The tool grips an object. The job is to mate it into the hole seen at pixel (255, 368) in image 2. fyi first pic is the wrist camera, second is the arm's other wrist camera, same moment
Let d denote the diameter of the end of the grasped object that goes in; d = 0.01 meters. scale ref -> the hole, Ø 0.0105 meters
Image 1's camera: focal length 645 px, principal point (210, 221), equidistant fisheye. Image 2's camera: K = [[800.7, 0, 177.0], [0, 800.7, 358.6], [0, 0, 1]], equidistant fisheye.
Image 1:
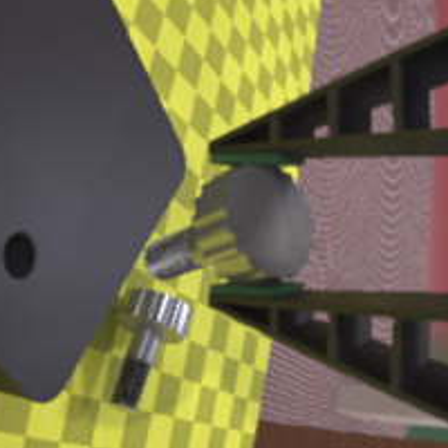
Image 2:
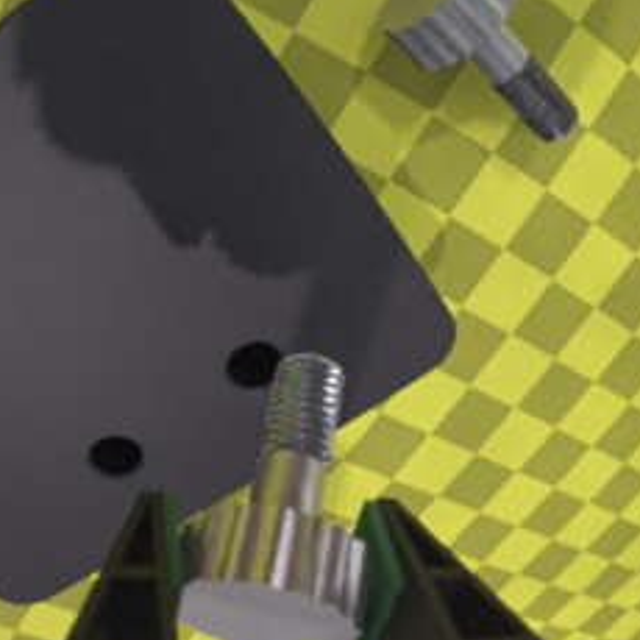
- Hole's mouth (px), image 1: (21, 255)
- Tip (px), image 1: (160, 260)
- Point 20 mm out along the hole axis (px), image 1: (83, 258)
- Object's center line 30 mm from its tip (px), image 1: (245, 228)
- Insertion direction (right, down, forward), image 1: [-0.87, 0.00, 0.50]
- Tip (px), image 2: (310, 373)
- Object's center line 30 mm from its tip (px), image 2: (273, 563)
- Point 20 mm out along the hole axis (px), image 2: (272, 437)
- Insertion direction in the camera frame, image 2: [-0.06, -0.56, 0.83]
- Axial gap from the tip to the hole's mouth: 27.8 mm
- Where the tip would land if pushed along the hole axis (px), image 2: (278, 281)
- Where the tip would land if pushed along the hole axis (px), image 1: (71, 256)

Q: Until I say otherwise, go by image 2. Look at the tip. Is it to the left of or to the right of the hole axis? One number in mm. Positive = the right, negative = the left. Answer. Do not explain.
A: 8.2

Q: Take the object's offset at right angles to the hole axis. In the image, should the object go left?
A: Yes

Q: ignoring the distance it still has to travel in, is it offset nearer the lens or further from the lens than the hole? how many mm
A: nearer the lens, 16.3 mm

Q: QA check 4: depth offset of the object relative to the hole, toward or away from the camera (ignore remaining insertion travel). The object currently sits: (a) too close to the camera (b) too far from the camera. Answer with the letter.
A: a

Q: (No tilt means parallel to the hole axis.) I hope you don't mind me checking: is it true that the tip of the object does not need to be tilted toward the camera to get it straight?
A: Yes

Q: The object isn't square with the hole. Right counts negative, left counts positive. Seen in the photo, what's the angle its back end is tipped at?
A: 22°

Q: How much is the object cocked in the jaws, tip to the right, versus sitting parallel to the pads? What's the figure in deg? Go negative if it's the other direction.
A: 15

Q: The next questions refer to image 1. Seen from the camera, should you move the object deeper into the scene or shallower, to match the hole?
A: Shallower

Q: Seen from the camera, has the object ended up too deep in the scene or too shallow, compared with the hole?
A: Too deep

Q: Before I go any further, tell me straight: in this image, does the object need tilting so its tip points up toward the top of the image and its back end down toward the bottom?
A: Yes
